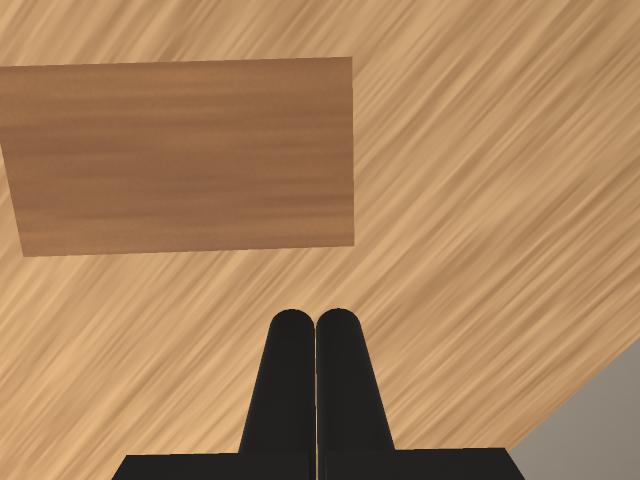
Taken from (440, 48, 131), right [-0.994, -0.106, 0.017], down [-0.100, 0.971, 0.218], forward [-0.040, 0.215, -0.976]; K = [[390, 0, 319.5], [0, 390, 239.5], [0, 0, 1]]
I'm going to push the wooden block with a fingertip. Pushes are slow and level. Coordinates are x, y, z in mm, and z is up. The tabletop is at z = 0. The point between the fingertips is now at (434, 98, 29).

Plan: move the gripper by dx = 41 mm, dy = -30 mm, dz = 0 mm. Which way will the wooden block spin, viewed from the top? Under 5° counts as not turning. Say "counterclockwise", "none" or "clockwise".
clockwise

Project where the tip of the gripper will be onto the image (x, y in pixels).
(172, 214)
